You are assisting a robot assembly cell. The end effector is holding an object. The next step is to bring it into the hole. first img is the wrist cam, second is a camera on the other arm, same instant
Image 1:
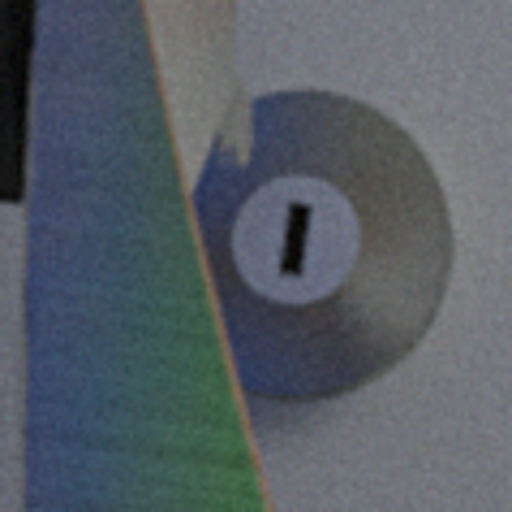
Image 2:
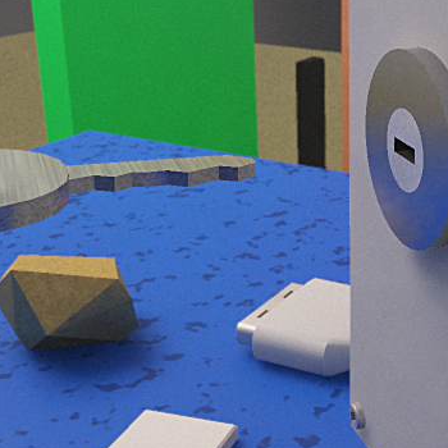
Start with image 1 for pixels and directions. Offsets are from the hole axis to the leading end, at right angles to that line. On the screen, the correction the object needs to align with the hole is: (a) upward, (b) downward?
(b) downward
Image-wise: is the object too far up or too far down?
Too far up
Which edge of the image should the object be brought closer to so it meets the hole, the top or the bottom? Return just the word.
bottom
